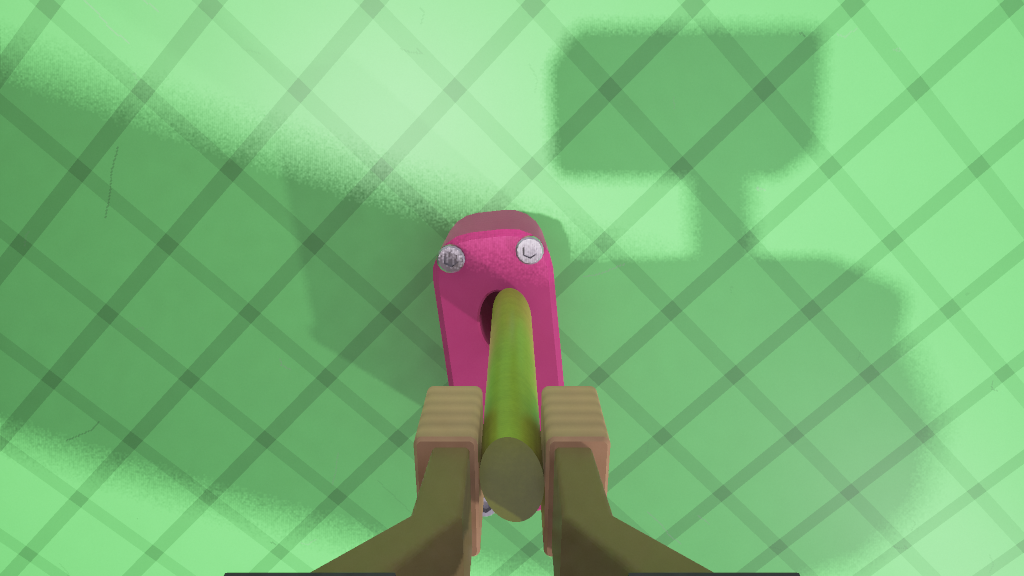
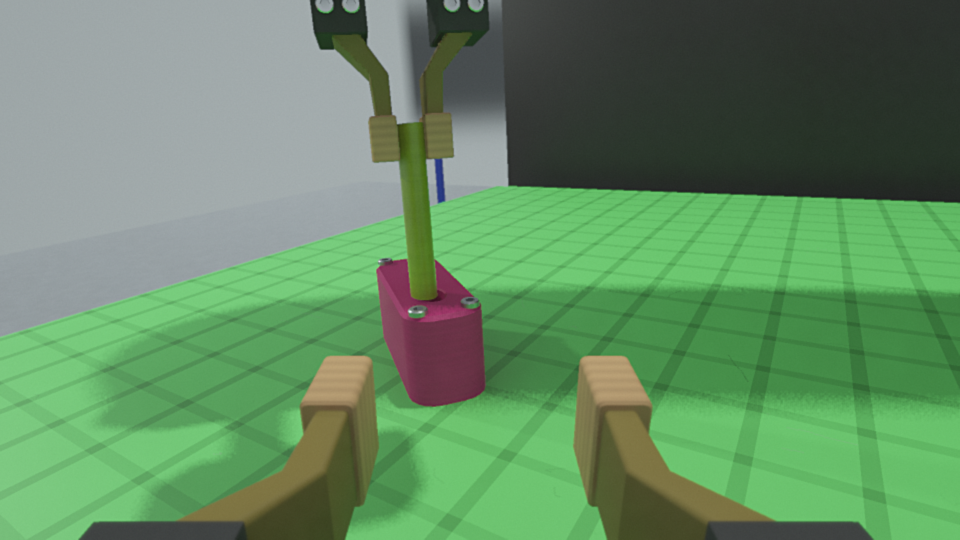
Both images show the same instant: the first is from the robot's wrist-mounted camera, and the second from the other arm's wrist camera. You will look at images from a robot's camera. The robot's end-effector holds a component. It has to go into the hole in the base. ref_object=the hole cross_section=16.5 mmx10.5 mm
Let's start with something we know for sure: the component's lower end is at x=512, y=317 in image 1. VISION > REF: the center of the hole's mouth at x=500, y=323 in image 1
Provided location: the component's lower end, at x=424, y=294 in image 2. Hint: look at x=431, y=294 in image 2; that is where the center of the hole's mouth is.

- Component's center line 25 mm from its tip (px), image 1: x=512, y=362
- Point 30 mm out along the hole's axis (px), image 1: x=498, y=370
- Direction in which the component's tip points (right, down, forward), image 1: [0.00, -0.34, 0.94]
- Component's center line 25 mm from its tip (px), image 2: x=418, y=230
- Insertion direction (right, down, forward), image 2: [0.05, 0.95, 0.30]
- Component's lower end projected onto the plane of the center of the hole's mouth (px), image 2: x=424, y=296
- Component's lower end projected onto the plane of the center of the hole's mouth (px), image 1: x=512, y=316
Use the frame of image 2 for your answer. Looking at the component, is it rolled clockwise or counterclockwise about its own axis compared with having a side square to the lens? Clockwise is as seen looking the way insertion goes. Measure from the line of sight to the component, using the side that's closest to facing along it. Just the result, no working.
Counterclockwise
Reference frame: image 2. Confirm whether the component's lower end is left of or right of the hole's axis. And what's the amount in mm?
2.8 mm left
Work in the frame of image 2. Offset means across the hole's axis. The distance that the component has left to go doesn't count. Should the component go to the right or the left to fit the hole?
It should go to the right.
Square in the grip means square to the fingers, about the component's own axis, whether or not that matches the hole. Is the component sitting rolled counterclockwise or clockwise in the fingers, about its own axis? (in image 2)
Counterclockwise
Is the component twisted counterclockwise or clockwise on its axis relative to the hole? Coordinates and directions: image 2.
Counterclockwise
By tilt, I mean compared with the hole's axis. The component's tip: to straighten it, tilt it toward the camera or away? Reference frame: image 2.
Away, by 4.7°.
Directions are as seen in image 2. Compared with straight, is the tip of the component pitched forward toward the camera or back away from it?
The tip is pitched forward toward the camera.
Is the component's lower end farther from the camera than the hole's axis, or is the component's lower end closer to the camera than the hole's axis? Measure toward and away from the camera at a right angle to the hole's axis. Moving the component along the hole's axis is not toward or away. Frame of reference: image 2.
Closer
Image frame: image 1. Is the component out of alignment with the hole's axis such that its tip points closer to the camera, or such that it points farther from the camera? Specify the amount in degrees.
4.7° closer
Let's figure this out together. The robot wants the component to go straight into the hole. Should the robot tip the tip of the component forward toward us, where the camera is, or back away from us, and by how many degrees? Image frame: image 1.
Back away from us, 4.7 degrees.
